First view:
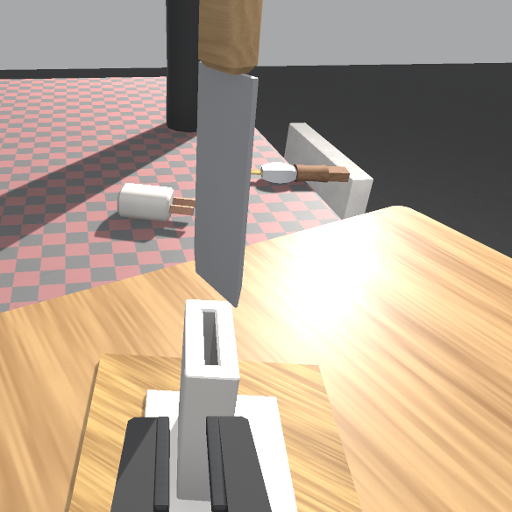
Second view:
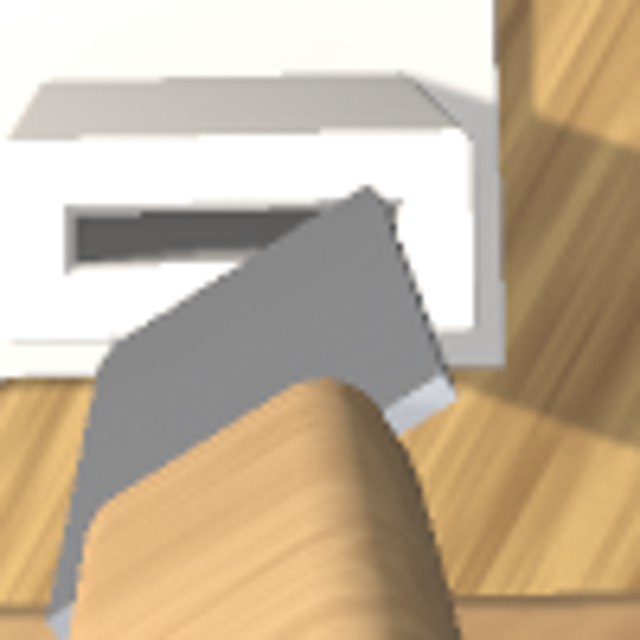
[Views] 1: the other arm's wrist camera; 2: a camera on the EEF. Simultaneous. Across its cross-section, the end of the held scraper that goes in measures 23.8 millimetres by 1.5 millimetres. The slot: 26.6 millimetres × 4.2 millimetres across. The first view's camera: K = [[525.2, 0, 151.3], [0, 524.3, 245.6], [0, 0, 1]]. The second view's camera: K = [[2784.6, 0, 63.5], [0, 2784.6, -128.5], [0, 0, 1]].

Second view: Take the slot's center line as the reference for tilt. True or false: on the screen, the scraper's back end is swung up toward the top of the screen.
False
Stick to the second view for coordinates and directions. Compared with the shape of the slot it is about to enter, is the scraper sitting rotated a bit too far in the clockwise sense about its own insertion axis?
No
